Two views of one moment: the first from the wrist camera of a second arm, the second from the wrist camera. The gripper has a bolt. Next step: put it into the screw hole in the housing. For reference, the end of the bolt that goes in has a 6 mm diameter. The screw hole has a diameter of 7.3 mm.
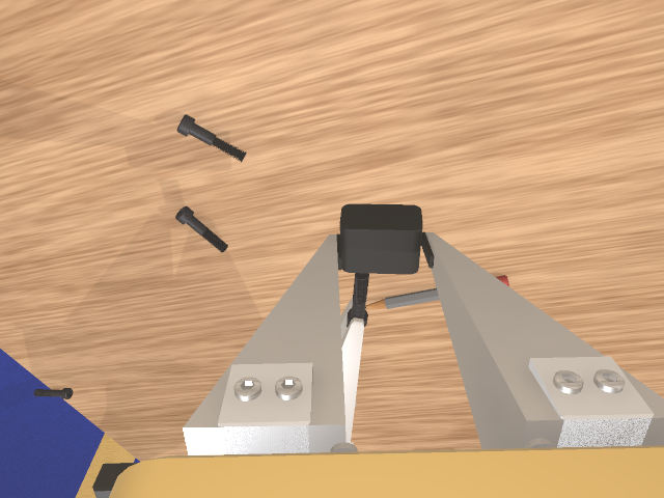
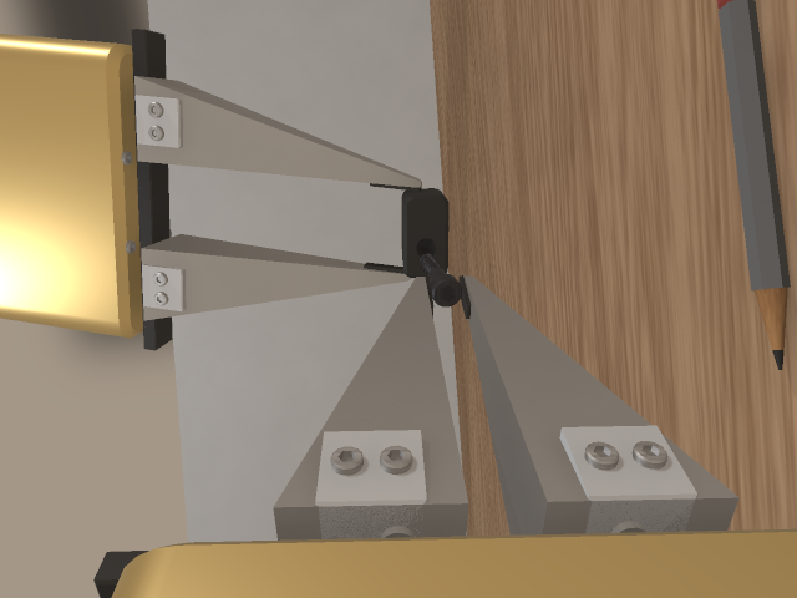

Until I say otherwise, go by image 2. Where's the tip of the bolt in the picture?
(427, 261)
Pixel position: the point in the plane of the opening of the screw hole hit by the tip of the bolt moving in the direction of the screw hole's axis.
(426, 257)
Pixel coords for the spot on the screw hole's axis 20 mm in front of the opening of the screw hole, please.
(430, 260)
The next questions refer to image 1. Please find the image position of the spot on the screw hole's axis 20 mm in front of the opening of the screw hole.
(369, 297)
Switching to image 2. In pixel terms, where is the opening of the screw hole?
(426, 248)
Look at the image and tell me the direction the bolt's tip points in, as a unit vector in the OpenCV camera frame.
[-0.14, -0.35, 0.93]
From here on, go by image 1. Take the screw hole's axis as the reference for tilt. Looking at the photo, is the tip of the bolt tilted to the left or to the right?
To the right.
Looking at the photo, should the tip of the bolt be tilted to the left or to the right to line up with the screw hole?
To the left.
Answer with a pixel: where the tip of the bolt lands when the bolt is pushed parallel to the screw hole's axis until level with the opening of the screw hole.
(362, 261)
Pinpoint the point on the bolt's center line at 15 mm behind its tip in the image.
(359, 297)
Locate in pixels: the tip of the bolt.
(362, 274)
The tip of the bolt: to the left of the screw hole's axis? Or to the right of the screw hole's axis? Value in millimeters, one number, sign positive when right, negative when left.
-3.2
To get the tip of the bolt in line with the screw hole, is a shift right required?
yes
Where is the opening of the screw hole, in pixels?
(370, 261)
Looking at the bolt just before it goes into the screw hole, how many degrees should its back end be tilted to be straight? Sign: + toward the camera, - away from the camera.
+7°
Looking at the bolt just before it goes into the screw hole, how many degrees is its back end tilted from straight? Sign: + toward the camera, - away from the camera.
-7°
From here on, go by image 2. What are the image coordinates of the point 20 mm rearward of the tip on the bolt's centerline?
(438, 279)
